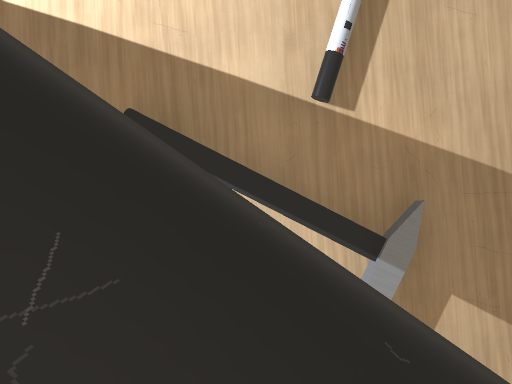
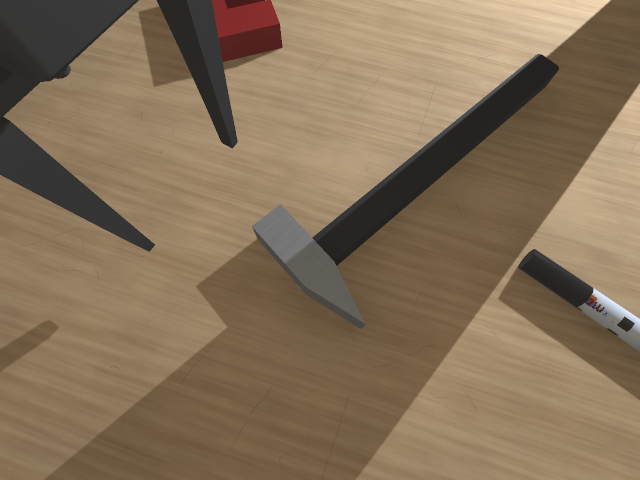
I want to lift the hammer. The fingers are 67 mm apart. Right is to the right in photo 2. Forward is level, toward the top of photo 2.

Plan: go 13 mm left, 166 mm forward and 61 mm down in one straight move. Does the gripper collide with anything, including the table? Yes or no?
Yes
